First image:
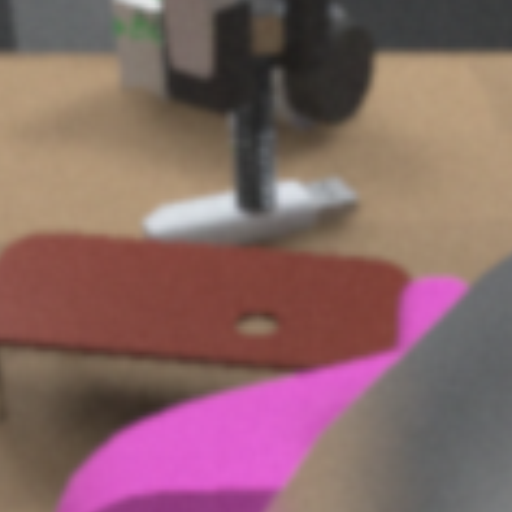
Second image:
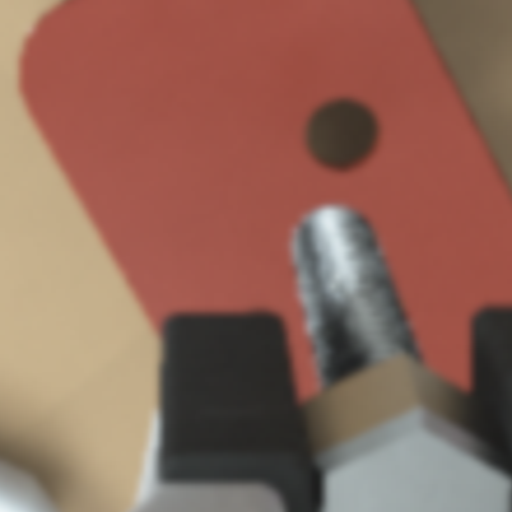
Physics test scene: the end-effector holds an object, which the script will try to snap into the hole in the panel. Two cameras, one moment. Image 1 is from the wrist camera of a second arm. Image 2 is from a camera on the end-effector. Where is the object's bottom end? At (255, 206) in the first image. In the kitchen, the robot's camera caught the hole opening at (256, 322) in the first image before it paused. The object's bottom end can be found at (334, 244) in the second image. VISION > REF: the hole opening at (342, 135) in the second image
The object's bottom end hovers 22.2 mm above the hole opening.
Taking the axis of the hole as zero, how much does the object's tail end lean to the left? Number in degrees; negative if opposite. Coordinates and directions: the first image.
0
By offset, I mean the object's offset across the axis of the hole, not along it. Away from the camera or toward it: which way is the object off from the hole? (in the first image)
away
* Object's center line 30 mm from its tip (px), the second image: (391, 441)
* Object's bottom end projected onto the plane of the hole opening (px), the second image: (308, 156)
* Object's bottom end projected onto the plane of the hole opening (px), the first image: (259, 310)
